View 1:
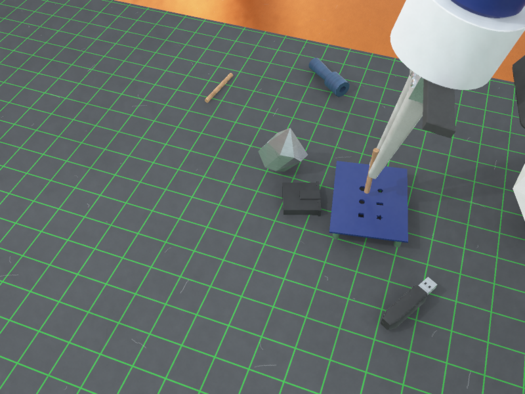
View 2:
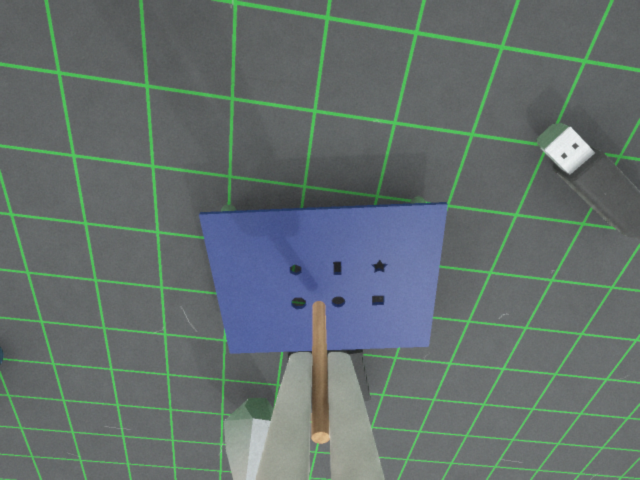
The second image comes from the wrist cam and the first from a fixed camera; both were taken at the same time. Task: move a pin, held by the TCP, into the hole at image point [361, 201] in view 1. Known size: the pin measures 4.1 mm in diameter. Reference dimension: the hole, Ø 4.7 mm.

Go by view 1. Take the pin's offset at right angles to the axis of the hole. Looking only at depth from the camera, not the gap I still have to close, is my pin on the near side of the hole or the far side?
It's on the far side.
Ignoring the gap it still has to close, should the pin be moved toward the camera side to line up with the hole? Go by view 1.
Yes
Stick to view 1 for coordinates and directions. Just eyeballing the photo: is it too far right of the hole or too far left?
It's too far right.
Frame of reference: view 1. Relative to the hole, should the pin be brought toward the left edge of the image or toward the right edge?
It should be brought toward the left edge.
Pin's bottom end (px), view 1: x=366, y=191
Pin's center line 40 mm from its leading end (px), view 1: x=375, y=154
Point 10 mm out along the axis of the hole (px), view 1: x=363, y=193
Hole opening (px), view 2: x=338, y=301
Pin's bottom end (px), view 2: x=318, y=306
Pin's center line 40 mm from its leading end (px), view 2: x=320, y=418
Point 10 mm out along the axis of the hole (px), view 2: x=339, y=322
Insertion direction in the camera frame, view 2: [0.00, -0.51, 0.86]
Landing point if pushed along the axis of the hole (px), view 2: x=318, y=296
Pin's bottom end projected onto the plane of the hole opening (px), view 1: x=365, y=195
